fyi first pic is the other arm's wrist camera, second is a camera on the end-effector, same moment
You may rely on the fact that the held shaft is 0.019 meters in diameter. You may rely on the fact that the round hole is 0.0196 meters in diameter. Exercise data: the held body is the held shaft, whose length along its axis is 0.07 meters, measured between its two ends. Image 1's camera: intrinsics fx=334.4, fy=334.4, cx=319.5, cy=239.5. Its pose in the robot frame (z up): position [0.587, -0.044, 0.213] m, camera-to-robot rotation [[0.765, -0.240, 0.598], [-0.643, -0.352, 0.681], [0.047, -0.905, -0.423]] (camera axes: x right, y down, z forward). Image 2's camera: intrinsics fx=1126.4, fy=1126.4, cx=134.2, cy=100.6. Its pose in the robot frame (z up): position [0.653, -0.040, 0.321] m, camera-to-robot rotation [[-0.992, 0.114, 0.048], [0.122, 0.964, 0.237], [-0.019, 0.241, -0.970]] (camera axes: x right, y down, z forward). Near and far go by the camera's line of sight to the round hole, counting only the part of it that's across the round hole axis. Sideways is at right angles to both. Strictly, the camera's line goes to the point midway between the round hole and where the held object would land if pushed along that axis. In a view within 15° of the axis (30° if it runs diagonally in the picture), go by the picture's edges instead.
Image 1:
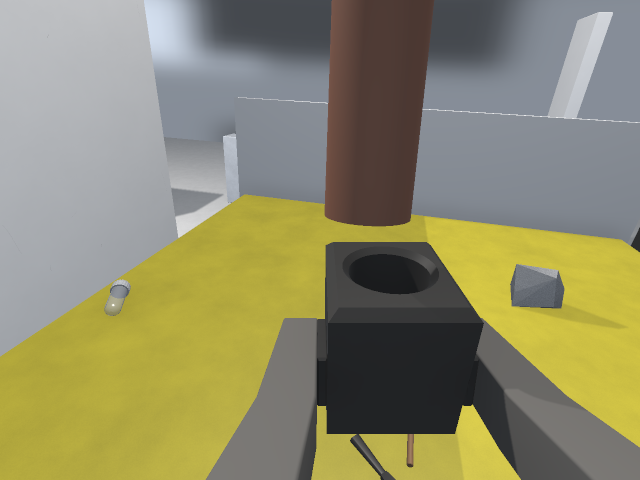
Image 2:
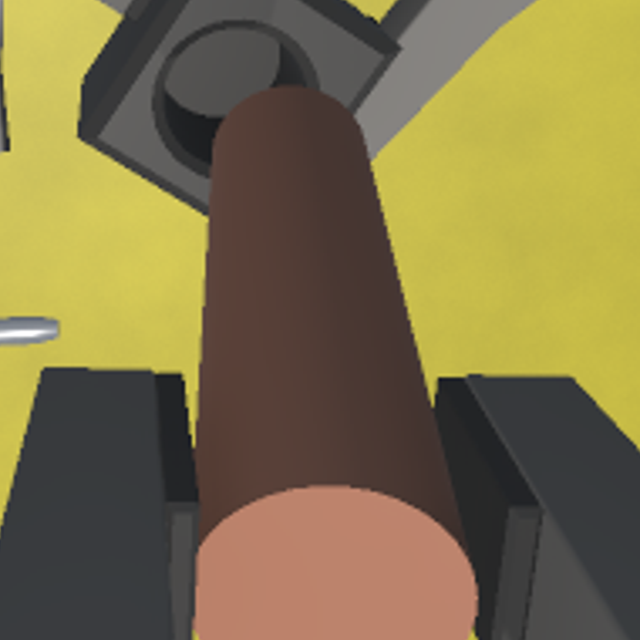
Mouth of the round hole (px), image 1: (389, 267)
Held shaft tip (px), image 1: (366, 216)
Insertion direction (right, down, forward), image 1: [0.00, 0.91, 0.43]
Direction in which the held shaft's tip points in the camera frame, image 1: [-0.03, 0.96, 0.28]
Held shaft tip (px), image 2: (289, 157)
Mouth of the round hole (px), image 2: (236, 102)
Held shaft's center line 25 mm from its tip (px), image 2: (298, 258)
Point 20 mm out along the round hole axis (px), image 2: (254, 147)
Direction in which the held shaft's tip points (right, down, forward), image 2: [0.09, -0.37, 0.92]
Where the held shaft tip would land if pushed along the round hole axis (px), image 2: (274, 126)
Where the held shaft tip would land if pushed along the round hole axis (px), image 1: (363, 267)

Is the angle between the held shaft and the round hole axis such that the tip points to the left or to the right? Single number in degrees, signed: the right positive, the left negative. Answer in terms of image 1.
0

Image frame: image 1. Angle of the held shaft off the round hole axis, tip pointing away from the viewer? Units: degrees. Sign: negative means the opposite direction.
-9

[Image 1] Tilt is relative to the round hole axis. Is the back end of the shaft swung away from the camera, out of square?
Yes

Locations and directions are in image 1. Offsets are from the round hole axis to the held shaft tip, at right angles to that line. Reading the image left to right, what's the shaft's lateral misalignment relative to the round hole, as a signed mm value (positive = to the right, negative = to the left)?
-6.1 mm

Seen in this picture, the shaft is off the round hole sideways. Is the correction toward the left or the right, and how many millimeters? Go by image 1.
Toward the right, 6.1 mm
